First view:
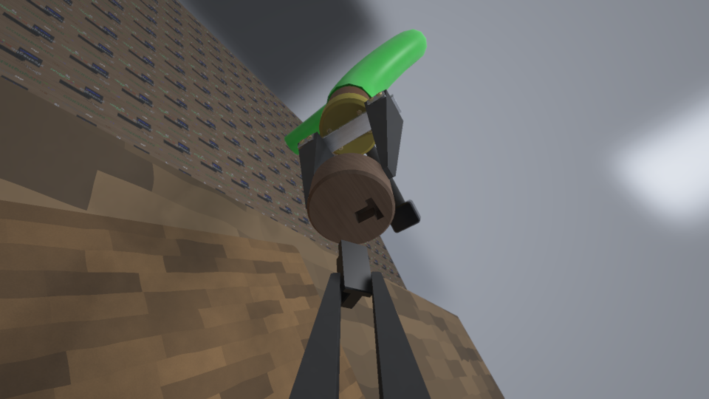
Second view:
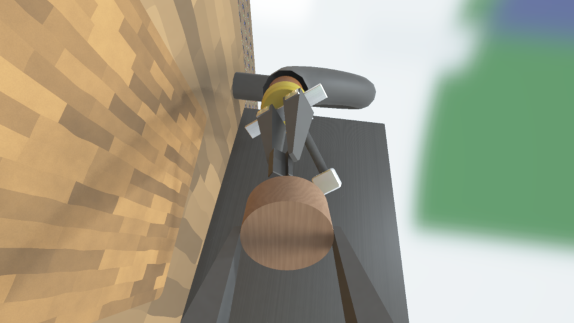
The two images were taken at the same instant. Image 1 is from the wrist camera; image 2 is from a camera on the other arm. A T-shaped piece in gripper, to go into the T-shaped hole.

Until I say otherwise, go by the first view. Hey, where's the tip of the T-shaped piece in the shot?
(347, 251)
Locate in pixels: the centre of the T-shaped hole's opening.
(366, 213)
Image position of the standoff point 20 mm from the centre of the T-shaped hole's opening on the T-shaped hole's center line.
(368, 233)
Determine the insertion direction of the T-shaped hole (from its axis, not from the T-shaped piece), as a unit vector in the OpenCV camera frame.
[-0.01, -0.50, 0.87]
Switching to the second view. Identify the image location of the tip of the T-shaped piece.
(278, 178)
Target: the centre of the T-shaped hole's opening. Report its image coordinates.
(298, 201)
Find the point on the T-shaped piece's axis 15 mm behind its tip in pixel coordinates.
(279, 165)
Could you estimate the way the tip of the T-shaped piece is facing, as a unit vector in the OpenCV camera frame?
[0.01, 0.62, -0.78]
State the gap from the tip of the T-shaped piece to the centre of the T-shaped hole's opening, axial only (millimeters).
26.4
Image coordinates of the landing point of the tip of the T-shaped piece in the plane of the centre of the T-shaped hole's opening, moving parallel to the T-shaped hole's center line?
(277, 201)
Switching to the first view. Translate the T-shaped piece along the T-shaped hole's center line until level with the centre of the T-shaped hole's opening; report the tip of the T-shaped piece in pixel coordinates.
(348, 223)
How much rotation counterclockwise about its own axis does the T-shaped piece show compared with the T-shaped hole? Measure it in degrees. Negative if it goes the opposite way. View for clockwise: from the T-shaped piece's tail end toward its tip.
33
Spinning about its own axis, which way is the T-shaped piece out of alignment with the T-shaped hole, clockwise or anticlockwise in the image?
It's out anticlockwise.
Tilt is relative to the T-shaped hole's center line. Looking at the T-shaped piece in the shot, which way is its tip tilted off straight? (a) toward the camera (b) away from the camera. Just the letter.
a
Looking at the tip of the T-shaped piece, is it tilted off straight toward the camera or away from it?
Toward
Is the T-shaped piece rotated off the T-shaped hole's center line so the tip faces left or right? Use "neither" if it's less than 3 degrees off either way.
left
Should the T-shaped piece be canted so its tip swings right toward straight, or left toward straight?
Right
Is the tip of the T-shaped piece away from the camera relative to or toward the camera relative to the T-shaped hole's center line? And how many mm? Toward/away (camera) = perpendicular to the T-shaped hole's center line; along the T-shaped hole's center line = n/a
6.6 mm away
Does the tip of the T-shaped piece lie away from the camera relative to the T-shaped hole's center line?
yes
